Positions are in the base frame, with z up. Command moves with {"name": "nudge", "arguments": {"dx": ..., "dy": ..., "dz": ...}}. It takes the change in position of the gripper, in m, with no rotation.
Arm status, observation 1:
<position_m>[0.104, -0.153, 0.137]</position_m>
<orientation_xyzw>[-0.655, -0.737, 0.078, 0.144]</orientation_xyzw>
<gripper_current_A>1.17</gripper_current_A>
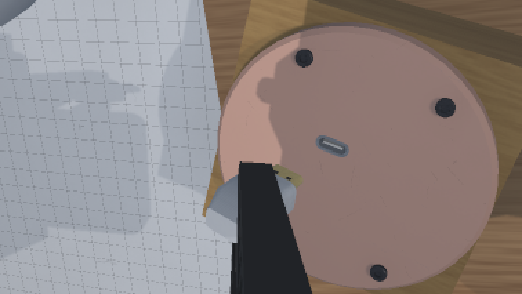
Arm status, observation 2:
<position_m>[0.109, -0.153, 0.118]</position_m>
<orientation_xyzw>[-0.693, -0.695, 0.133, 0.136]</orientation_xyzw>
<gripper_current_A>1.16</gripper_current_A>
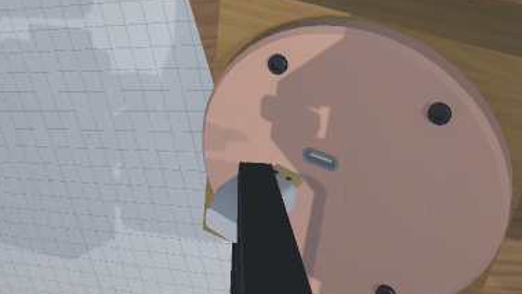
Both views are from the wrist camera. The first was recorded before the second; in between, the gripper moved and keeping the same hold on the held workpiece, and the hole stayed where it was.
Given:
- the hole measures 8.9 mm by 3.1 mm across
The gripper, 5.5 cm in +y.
{"name": "nudge", "arguments": {"dx": 0.000, "dy": 0.055, "dz": 0.000}}

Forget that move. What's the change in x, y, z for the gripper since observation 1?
[0.005, 0.000, -0.019]

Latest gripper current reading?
1.16 A
